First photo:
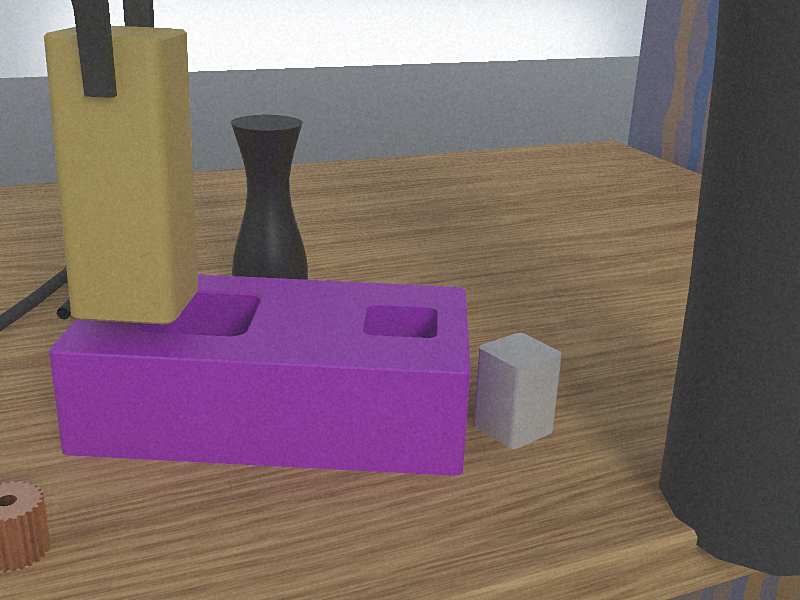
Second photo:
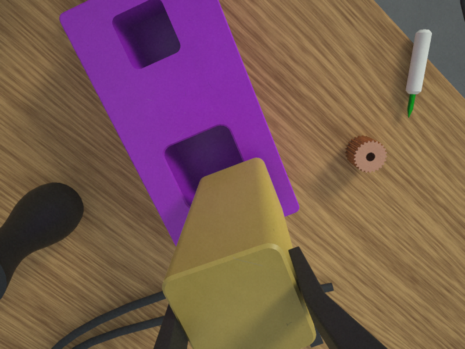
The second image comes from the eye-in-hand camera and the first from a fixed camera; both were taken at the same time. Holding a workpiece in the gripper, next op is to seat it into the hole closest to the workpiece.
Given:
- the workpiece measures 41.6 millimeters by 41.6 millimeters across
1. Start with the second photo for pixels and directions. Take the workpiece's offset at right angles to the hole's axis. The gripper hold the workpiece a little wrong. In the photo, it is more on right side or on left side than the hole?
Right side

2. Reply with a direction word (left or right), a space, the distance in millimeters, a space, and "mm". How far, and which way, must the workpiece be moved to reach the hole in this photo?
left 21 mm

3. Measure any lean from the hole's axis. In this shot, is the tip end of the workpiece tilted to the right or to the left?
It's tilted to the right.

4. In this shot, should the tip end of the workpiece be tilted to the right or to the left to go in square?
It should be tilted to the left.

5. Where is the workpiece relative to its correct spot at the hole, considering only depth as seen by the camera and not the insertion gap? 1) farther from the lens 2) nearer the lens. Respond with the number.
1

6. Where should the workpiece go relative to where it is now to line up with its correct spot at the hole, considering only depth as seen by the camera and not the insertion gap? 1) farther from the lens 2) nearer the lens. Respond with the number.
2

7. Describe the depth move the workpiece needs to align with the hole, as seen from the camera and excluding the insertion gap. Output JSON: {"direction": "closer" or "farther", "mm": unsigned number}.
{"direction": "closer", "mm": 15}
